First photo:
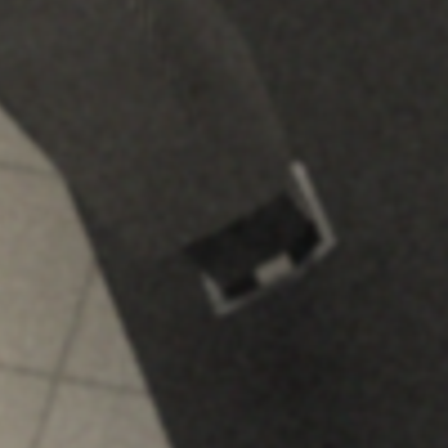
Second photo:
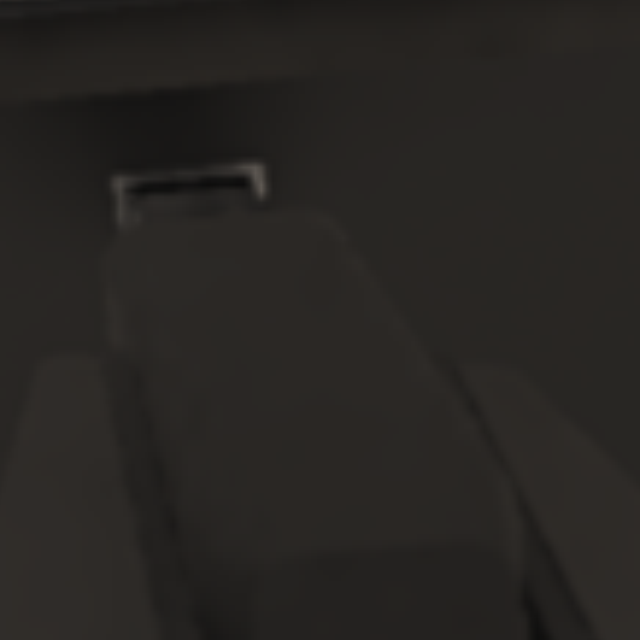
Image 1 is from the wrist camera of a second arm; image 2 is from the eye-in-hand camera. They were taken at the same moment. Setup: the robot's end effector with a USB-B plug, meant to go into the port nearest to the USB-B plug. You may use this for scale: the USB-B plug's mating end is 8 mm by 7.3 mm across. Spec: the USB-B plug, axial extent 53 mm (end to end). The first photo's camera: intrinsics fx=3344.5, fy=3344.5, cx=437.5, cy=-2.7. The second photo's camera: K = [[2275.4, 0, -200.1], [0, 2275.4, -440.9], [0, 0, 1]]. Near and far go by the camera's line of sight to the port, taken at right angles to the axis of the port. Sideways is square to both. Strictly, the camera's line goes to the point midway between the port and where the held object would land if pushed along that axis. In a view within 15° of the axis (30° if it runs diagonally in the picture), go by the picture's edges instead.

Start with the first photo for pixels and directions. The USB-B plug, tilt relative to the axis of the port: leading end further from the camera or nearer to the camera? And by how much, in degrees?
further, 0.2°

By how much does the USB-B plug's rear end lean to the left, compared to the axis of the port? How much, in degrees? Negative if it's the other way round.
+7.1

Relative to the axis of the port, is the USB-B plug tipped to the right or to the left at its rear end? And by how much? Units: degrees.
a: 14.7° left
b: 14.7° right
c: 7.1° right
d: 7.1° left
d

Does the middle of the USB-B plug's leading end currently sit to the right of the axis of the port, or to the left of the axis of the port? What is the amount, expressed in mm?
left, 0.1 mm
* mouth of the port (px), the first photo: [256, 229]
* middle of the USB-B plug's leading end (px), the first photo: [248, 215]
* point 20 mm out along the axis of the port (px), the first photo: [184, 79]
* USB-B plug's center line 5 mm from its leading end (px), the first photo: [223, 184]
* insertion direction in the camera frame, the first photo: [0.17, 0.51, 0.84]
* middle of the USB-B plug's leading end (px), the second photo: [198, 247]
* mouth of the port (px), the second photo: [193, 234]
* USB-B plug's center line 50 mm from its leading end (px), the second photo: [376, 624]
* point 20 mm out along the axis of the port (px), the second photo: [251, 388]
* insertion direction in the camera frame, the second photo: [0.01, -0.13, 0.99]
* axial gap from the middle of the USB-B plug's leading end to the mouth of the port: 2.0 mm
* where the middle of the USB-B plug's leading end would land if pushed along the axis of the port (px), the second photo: [193, 233]
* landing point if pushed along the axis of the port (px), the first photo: [255, 229]

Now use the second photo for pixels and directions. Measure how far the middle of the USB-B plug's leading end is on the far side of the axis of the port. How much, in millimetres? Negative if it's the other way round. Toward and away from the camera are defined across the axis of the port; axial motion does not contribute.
0.0

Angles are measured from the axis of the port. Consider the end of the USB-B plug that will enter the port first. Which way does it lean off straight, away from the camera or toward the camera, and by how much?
Away from the camera, 7.0°
